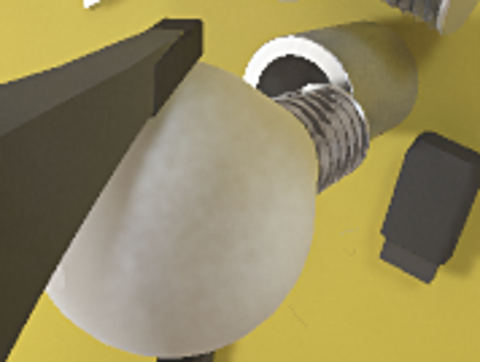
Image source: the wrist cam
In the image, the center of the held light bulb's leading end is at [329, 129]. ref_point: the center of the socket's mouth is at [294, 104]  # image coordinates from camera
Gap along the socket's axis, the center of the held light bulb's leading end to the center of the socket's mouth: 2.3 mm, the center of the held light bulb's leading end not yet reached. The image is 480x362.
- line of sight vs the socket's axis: 37.3°
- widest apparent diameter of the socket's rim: 100 px
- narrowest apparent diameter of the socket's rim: 80 px

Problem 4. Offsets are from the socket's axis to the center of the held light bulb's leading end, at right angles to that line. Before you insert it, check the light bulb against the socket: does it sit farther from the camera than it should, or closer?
Closer
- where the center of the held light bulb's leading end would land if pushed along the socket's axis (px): [334, 127]
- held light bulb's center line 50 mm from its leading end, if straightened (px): [199, 192]

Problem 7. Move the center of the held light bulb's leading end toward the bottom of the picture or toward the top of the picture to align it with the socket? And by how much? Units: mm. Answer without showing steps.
up, 9.9 mm
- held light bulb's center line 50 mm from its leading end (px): [199, 192]
